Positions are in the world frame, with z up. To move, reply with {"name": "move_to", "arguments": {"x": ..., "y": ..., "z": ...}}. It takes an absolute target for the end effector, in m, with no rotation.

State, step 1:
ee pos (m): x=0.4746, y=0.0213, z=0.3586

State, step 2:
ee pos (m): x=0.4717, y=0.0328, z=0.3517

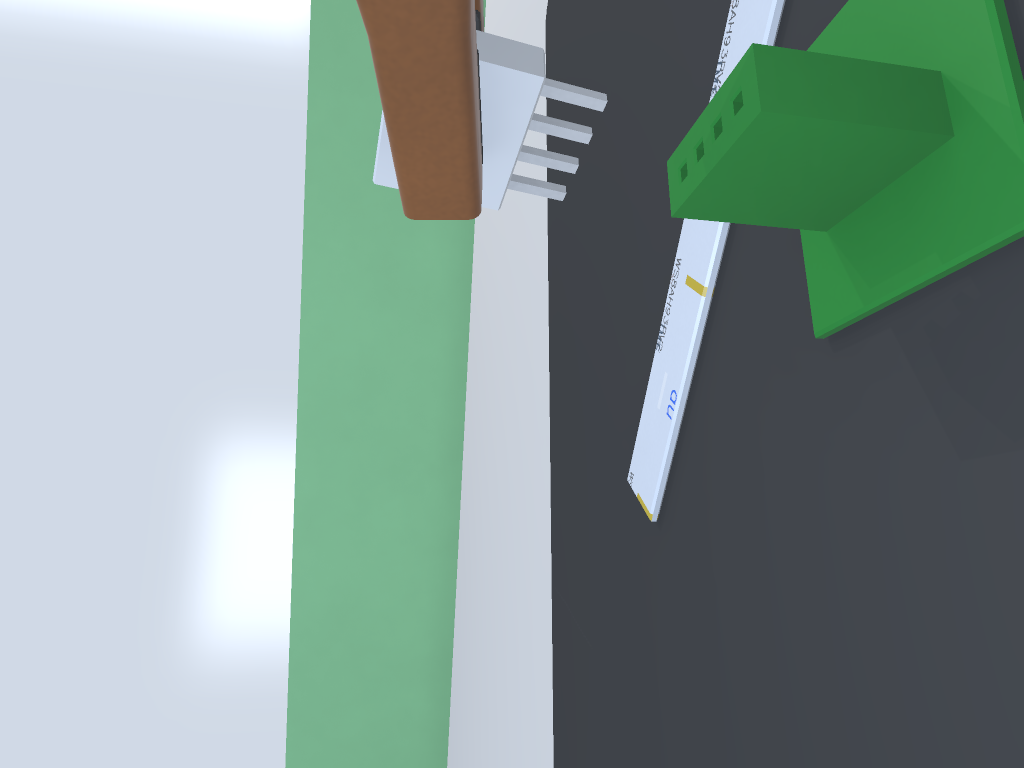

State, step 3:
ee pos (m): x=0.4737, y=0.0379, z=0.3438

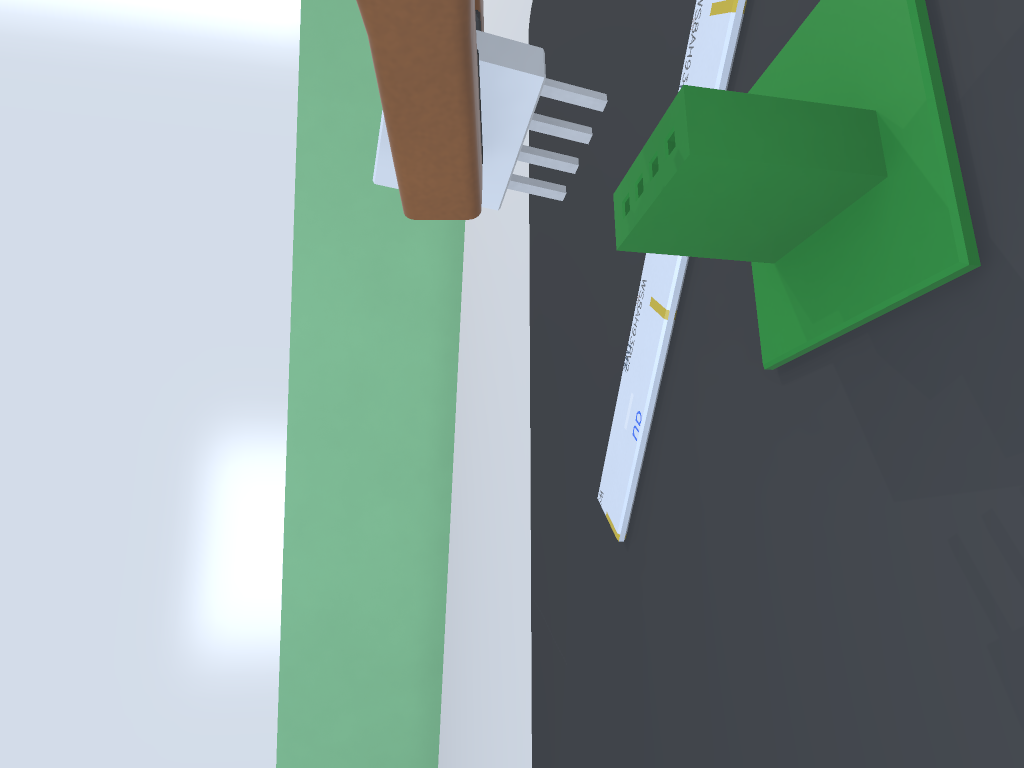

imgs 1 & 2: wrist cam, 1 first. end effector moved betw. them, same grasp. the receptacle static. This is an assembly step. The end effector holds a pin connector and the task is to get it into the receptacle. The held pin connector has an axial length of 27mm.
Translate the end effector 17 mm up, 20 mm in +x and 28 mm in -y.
{"name": "move_to", "arguments": {"x": 0.4937, "y": 0.0099, "z": 0.3608}}
